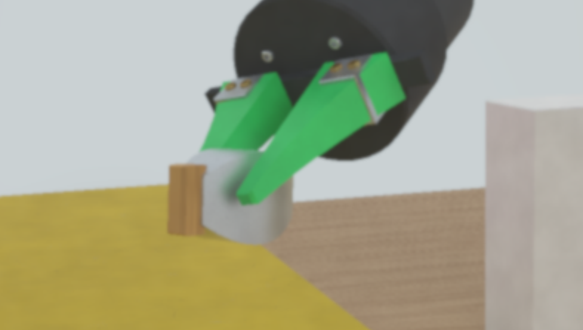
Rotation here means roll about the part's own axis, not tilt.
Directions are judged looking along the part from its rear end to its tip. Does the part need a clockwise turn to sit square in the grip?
yes
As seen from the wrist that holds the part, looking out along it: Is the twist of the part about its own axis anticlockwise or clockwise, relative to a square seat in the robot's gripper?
anticlockwise
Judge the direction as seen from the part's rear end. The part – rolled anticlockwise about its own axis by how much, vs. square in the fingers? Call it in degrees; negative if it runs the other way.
9
